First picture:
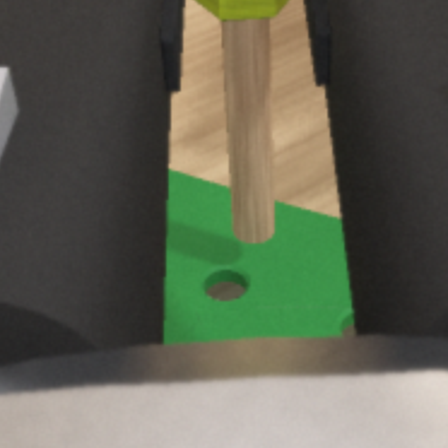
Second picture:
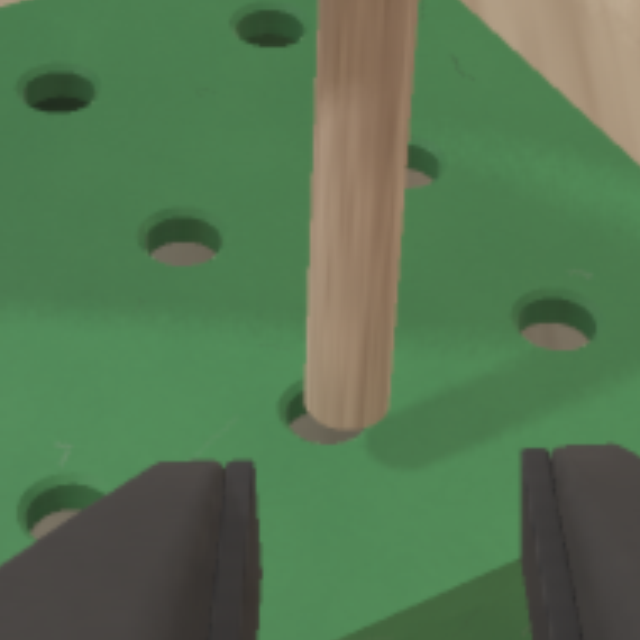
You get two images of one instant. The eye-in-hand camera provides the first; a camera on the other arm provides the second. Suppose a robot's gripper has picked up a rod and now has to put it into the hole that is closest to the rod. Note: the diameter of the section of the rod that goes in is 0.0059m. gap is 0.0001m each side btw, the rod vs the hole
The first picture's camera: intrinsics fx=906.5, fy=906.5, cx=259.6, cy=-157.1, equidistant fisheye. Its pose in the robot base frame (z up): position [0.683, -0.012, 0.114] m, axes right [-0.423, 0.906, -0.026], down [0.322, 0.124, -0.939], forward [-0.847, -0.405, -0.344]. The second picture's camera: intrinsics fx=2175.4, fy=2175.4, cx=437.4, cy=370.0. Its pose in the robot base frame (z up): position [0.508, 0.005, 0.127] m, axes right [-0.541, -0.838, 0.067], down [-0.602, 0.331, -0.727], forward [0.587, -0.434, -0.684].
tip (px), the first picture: (253, 229)
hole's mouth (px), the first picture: (224, 282)
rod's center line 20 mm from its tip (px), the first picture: (249, 119)
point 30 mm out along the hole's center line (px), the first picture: (213, 120)
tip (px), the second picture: (347, 400)
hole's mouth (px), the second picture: (327, 409)
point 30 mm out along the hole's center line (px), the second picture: (342, 74)
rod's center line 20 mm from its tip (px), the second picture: (359, 173)
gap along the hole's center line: 6.7 mm
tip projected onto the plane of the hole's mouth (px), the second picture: (343, 467)
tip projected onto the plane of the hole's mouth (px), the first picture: (255, 261)
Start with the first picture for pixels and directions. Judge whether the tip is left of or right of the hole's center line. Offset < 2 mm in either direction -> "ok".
right
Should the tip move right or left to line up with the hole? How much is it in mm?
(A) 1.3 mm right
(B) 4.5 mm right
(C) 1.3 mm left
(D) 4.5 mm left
D
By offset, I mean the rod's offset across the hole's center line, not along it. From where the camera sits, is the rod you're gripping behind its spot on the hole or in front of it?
Behind
